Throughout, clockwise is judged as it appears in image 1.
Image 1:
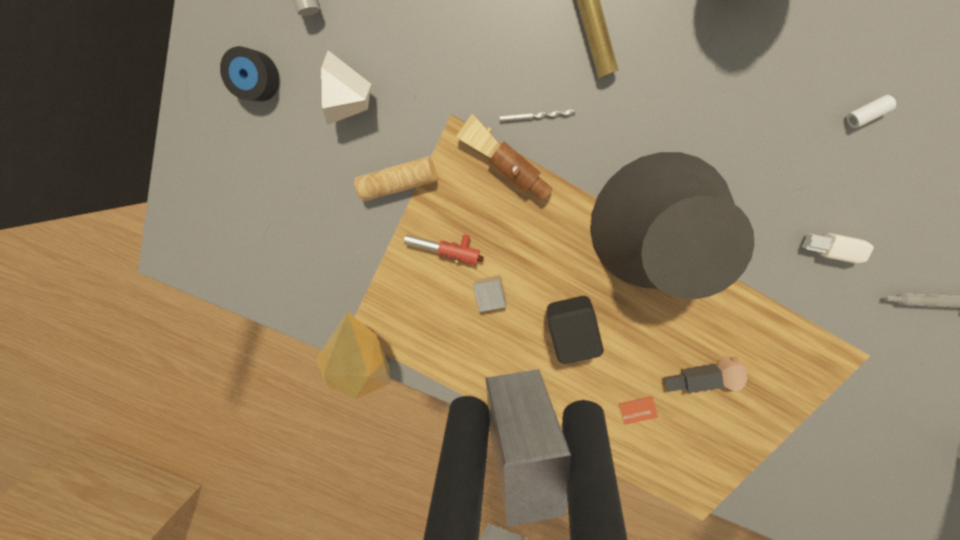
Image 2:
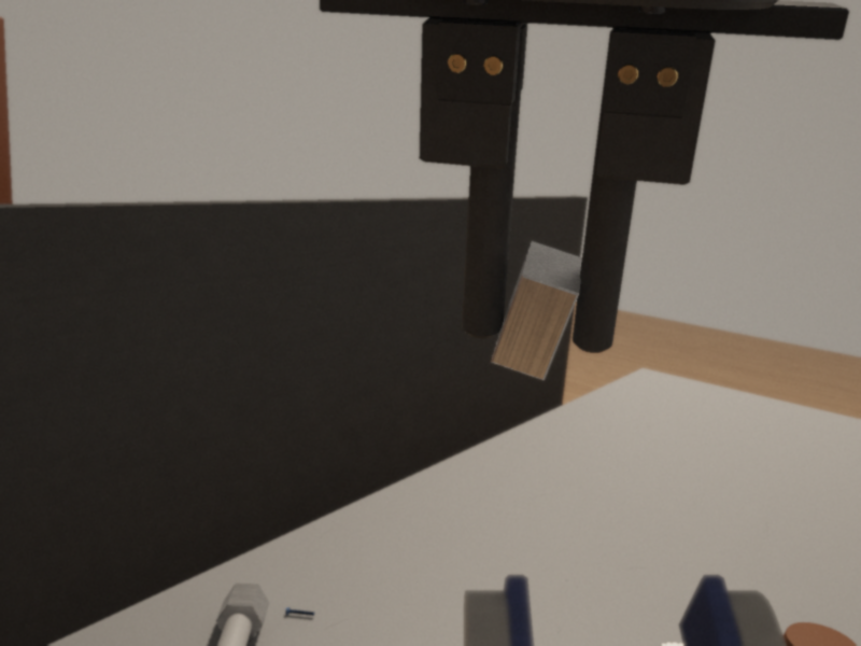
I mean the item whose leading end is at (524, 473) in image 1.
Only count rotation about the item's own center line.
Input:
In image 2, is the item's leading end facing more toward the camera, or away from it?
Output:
Toward
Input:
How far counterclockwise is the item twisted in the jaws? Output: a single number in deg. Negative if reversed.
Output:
+14
